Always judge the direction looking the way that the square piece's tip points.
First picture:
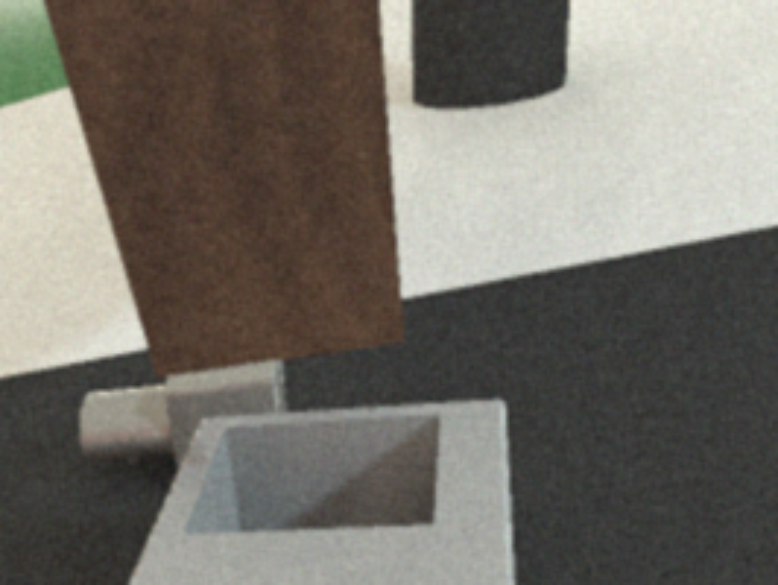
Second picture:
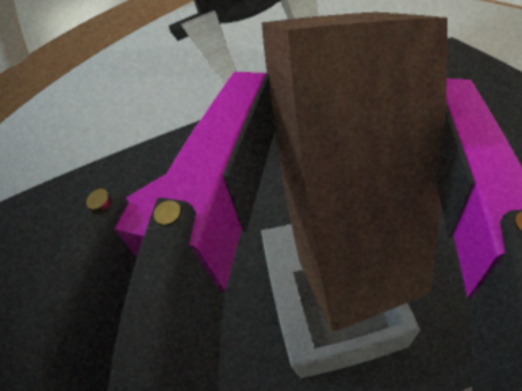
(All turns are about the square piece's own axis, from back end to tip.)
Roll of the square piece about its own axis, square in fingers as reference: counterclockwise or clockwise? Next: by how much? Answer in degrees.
counterclockwise, 24°
